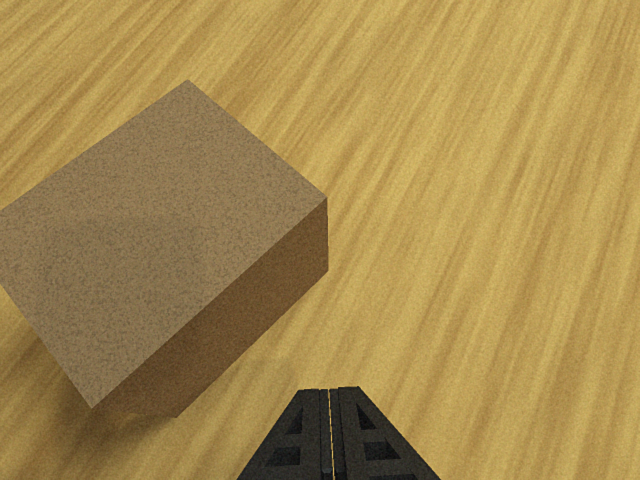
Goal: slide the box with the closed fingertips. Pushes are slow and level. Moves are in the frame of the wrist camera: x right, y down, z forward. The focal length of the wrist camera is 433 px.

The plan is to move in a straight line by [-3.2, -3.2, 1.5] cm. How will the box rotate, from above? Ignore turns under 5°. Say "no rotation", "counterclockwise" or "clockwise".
no rotation
